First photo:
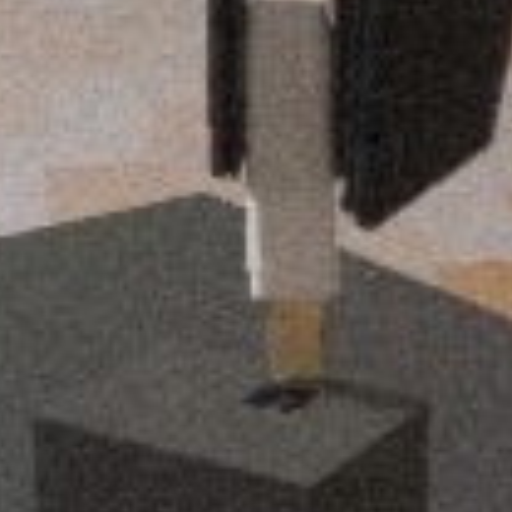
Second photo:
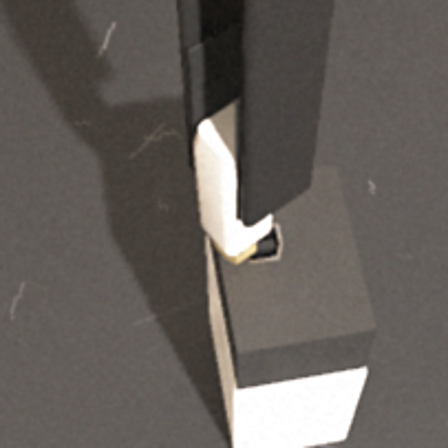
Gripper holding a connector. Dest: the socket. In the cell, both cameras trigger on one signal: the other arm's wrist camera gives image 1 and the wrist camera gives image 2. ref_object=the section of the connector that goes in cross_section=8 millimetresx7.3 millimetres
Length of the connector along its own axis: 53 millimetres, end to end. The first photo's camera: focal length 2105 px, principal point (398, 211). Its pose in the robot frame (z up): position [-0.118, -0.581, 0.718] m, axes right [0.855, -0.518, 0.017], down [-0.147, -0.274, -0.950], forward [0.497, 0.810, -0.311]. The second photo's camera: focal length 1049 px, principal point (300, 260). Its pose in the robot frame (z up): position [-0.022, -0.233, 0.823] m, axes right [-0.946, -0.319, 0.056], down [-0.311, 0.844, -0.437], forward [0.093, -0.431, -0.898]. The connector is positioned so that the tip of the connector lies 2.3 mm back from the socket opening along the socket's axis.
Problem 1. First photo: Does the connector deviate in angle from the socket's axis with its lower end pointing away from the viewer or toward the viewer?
toward
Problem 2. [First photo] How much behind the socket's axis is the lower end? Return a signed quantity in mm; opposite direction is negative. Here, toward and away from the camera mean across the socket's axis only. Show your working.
The first photo: lower end at (297, 368), socket at (280, 398)
The second photo: lower end at (236, 246), socket at (261, 243)
Let g be the gap along the axis, d the offset away from the first photo's camera, and s the offset to the right in the first photo
s ≈ 2.4 mm
In the first photo it looks 4.3 mm out along the axis: 0.92 g + 0.39 d = 4.3
In the second photo it looks -1.0 mm out along the axis: 0.45 g - 0.63 d + 0.64 s = -1.0
Solving: g = 2.3 mm, d = 5.7 mm
So: +5.7
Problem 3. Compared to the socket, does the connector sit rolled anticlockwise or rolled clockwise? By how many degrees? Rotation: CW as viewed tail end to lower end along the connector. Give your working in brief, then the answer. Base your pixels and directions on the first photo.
Across its lower end, its midline runs from (271, 368) to (322, 368)
Matched to the socket, that would run from (275, 364) to (319, 372)
So it's rolled about 28° anticlockwise
So: 28 degrees anticlockwise
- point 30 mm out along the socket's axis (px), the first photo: (280, 194)
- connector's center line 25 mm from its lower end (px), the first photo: (292, 199)
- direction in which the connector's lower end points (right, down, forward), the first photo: [0.01, 0.96, 0.28]
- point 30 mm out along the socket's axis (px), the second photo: (264, 179)
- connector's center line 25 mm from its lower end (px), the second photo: (235, 198)
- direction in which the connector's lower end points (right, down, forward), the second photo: [-0.04, 0.40, 0.92]
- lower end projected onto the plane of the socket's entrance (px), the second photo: (236, 251)
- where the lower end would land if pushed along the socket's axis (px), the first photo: (297, 383)
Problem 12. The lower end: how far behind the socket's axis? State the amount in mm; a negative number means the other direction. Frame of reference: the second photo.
-2.1
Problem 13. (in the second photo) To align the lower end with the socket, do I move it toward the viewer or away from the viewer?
away
